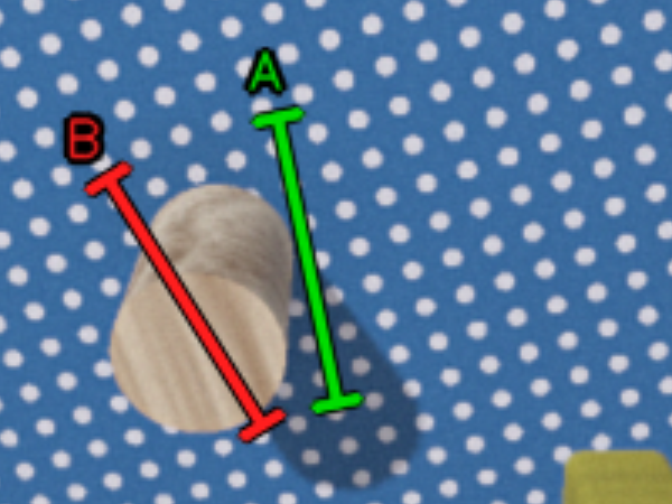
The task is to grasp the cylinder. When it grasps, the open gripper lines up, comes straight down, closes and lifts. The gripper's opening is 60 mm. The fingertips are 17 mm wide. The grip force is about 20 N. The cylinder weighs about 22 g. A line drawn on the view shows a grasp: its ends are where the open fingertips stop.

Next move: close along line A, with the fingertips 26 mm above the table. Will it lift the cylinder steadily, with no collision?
No
